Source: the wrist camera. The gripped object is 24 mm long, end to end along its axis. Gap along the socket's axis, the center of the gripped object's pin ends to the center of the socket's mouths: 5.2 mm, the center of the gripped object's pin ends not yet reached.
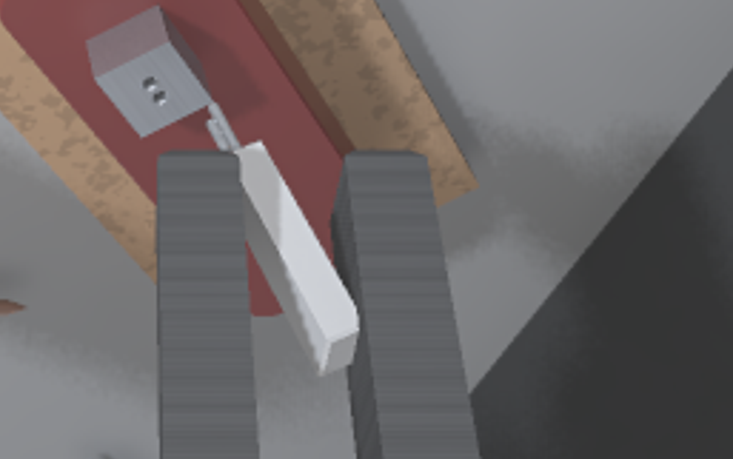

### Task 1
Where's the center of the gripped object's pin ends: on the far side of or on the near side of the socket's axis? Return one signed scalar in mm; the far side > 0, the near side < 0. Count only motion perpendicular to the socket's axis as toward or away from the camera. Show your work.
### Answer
Leading end at [211, 114], socket at [155, 90]
Gap along the axis ≈ 5.2 mm
Pushed straight in, it lands at [198, 71]
Its miss has a component of 5.3 px to the near side
Scale that way ≈ 6.79 px/mm
Offset = 5.3 / 6.79 = 0.8 mm
Final answer: -0.8

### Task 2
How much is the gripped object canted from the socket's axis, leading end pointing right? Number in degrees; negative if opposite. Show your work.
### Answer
Leading end at [211, 114]
20 mm back along its center line: [316, 305]
If it were straight, that would be at [271, 307]
The difference has a component of 45.0 px right
At about 11.99 px/mm, that's 45.0 / 11.99 = 3.8 mm
Its tail end leans asin(3.8 / 20) = 11° that way, so its leading end points left
Final answer: -11

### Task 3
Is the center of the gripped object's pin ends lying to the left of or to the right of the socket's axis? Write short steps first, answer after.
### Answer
Leading end at [211, 114], socket at [155, 90]
Gap along the axis ≈ 5.2 mm
Pushed straight in, it lands at [198, 71]
Its miss has a component of 47.2 px right
Scale that way ≈ 10.15 px/mm
Offset = 47.2 / 10.15 = 4.7 mm
Final answer: right

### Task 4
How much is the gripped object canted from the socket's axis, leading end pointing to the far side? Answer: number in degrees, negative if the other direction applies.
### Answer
-8
